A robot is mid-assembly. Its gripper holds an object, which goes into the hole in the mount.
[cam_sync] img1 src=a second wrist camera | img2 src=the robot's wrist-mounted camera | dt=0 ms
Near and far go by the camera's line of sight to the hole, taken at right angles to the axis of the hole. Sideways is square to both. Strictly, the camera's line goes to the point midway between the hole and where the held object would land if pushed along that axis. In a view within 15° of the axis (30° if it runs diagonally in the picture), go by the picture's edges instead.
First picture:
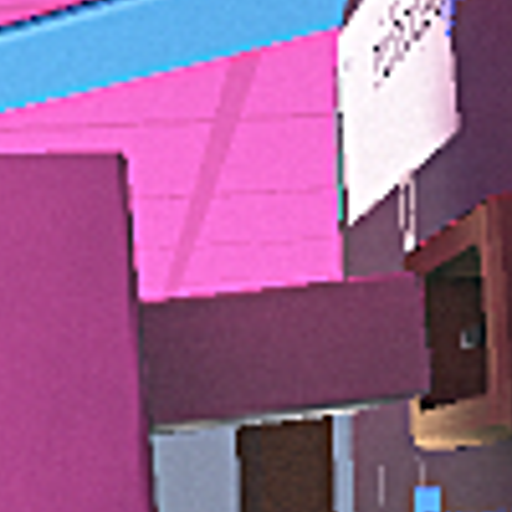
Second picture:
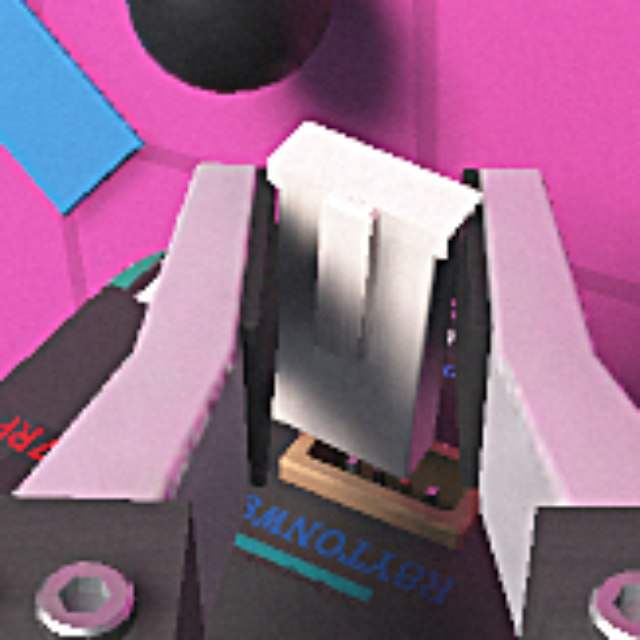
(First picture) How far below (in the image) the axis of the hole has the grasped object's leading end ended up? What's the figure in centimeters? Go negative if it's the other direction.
0.0
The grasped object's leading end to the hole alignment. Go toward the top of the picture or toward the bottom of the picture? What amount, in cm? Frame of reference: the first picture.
0.0 cm
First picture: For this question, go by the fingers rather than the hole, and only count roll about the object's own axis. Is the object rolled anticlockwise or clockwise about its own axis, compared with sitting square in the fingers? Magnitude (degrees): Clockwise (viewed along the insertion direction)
Clockwise, 29°
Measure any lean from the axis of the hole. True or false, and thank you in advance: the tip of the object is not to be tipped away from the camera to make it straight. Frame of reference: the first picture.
True
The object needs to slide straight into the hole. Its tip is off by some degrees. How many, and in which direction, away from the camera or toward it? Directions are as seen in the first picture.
6 degrees, away from the camera.
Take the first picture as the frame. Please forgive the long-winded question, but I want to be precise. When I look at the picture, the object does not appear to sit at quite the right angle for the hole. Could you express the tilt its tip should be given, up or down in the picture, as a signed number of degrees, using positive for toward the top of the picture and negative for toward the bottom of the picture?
-3°
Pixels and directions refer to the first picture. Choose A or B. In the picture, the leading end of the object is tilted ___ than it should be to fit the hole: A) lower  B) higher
B
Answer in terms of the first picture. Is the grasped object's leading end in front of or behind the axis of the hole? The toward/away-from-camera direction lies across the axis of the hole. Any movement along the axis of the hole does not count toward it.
Behind
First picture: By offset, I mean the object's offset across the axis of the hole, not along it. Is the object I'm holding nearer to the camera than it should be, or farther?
It's farther than it should be.
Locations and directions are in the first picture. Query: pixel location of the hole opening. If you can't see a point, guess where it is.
(446, 333)
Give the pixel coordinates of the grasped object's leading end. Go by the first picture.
(384, 345)
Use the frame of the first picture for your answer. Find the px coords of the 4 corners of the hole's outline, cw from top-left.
(409, 282), (479, 240), (490, 393), (417, 412)
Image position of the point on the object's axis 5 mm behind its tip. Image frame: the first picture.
(268, 359)
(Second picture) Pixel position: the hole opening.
(392, 462)
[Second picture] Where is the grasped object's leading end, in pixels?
(350, 430)
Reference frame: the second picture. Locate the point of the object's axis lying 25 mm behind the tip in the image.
(372, 204)
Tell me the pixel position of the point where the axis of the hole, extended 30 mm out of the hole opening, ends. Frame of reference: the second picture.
(402, 158)
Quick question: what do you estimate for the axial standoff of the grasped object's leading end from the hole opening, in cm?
0.2 cm
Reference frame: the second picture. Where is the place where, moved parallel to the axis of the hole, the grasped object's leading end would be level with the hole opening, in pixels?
(350, 445)
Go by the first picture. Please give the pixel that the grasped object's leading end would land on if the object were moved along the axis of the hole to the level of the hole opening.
(426, 342)
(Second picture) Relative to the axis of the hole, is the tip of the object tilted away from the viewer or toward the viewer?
Away
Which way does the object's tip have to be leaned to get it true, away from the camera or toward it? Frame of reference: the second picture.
Toward
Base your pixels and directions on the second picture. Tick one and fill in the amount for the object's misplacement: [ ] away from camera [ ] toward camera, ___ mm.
Away from camera, 2 mm
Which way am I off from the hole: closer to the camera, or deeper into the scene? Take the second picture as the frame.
Deeper into the scene.
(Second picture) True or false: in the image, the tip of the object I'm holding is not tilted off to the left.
False
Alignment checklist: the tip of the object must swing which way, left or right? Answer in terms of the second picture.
right
